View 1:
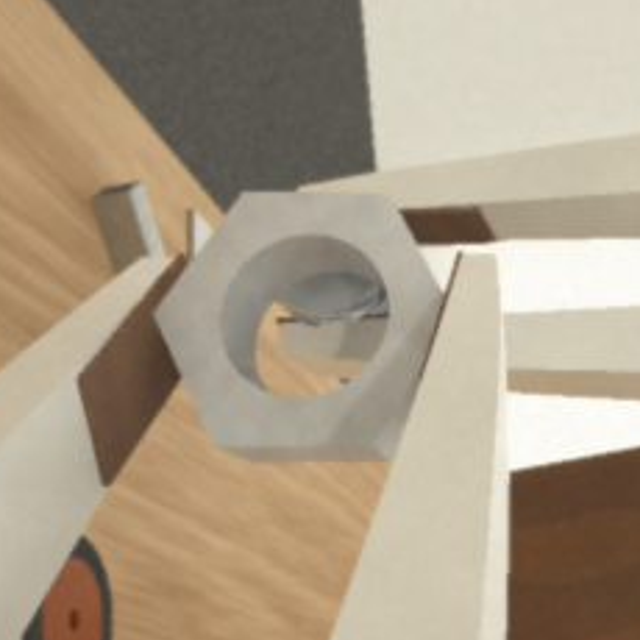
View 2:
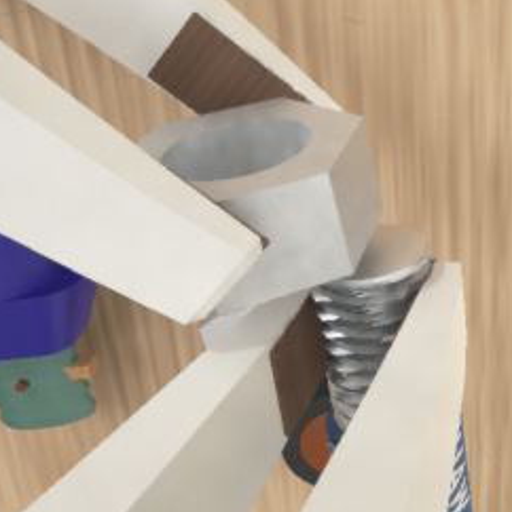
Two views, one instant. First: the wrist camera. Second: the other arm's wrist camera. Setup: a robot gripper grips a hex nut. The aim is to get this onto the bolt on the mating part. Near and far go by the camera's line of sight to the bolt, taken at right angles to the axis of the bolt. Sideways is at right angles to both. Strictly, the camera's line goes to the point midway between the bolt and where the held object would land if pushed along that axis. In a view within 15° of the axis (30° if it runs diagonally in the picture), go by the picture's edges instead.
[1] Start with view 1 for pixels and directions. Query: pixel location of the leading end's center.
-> (331, 344)
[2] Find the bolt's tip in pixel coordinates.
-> (325, 251)
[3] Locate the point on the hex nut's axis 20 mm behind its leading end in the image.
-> (305, 314)
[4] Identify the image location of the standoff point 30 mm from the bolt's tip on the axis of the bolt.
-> (274, 184)
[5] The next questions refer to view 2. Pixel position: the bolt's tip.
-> (368, 250)
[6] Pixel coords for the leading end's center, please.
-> (267, 244)
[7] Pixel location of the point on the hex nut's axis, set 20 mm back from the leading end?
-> (238, 149)
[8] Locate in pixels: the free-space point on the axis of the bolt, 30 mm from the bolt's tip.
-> (344, 103)
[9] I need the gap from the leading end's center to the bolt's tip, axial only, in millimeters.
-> 3.2 mm
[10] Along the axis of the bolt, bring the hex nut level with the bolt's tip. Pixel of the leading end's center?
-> (271, 259)
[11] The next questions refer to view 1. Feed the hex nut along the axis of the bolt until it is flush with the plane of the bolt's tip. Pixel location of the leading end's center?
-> (336, 349)
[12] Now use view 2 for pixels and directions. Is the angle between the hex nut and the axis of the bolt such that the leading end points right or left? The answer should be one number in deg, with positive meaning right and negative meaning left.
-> 4
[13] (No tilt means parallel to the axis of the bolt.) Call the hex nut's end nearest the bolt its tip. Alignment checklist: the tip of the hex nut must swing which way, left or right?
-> left
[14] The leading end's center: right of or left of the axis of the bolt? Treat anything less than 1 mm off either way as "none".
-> Left
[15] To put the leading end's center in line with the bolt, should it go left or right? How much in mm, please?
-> Right, 17.4 mm
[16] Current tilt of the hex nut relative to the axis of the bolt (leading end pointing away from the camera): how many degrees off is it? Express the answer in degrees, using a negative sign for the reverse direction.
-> 2
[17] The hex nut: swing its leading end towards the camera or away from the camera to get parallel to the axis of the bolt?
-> Towards
